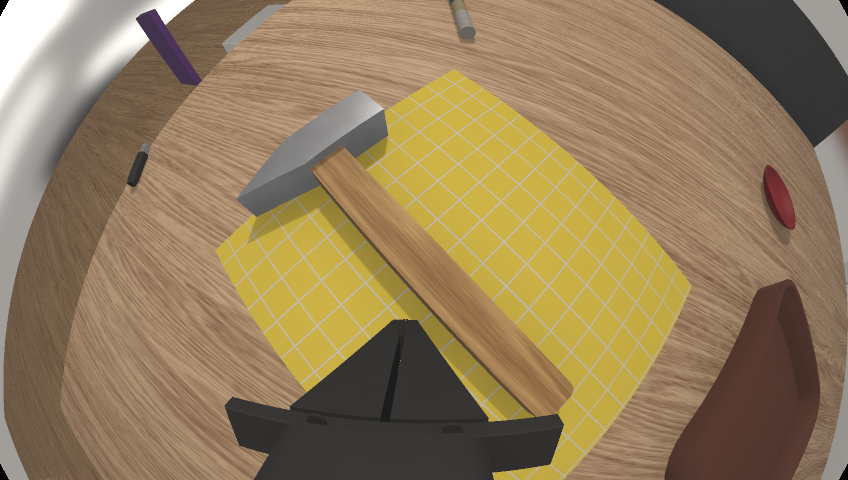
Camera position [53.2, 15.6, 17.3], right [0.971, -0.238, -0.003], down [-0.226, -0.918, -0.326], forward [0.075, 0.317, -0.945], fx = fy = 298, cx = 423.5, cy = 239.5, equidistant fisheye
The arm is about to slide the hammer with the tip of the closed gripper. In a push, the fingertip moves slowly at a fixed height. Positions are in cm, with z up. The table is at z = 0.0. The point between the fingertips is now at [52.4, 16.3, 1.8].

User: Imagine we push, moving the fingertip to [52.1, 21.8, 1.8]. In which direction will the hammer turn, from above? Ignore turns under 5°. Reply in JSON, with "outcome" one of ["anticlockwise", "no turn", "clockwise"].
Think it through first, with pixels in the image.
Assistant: The push goes from [405, 330] to [378, 233].
In the image, it goes mostly up.
The center of mass is at [331, 158].
The push's line passes right of the center of mass.
Pushing up, right of the center of mass, turns it counterclockwise.
Answer: {"outcome": "anticlockwise"}
